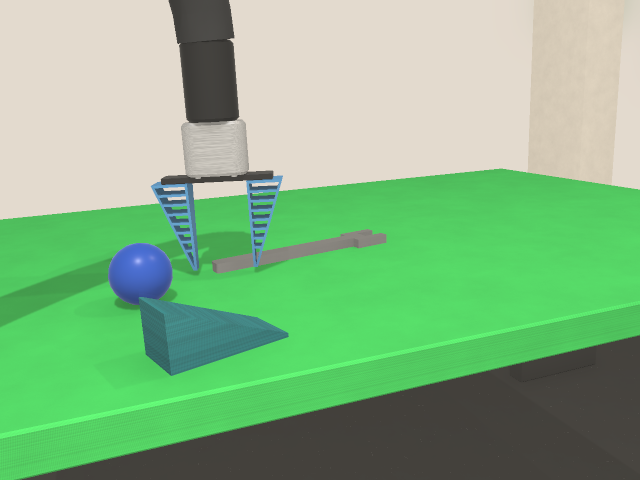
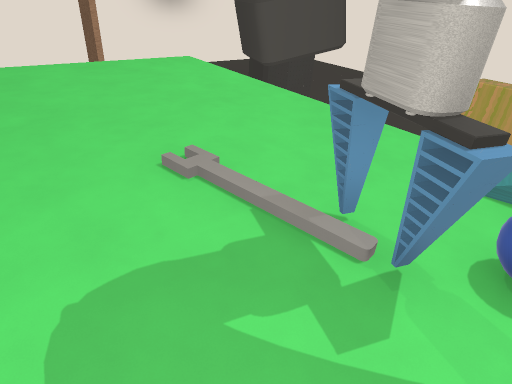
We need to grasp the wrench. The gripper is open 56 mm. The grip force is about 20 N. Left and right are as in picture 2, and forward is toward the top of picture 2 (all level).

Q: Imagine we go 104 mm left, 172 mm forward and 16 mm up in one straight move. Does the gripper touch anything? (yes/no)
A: yes
